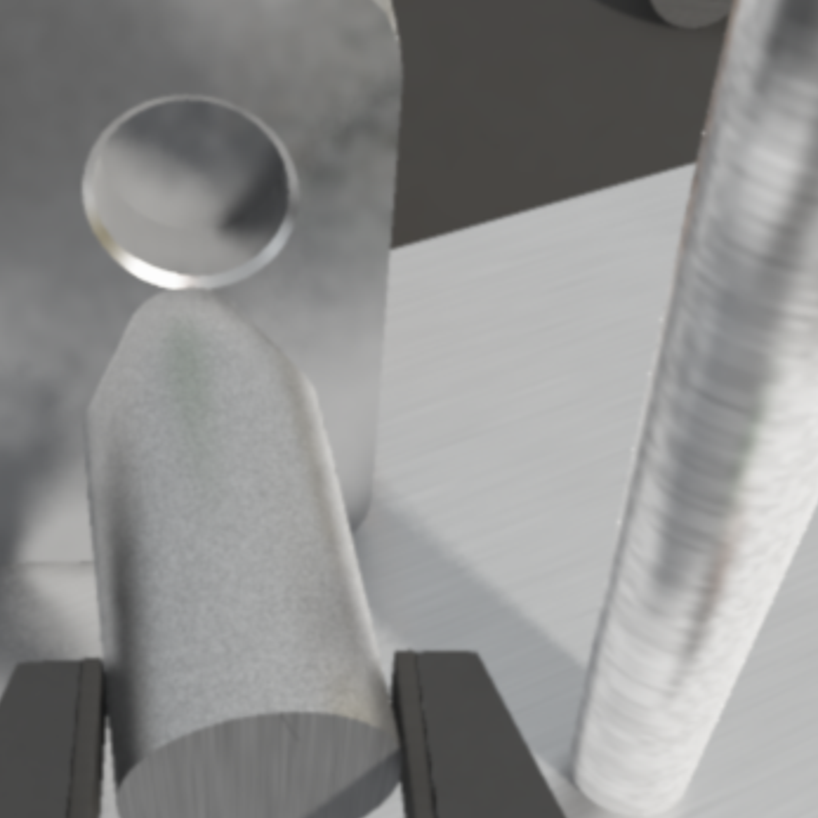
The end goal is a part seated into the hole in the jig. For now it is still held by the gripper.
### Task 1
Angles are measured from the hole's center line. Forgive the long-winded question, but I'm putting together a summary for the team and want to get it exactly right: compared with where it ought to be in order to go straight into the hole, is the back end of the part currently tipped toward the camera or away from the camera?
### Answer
Away
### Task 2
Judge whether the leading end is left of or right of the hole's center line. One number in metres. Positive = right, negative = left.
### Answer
-0.0002
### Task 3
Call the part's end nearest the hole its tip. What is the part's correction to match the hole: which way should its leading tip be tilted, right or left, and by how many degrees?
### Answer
Right, 7 degrees
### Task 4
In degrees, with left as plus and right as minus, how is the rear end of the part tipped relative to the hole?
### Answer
-7°
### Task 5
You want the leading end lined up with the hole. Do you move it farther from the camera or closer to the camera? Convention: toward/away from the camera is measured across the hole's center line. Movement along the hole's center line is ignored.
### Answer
farther
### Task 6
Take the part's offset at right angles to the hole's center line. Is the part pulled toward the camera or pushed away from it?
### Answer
pulled
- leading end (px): (186, 332)
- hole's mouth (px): (191, 197)
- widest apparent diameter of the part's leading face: 117 px
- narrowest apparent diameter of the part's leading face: 87 px
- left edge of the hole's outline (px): (92, 193)
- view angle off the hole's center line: 31°
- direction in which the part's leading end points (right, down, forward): [-0.16, -0.80, 0.58]
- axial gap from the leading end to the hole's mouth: 0.0307 m
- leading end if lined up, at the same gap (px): (188, 357)
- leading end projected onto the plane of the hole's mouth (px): (190, 173)
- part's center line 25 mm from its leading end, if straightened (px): (182, 504)
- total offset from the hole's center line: 0.0031 m
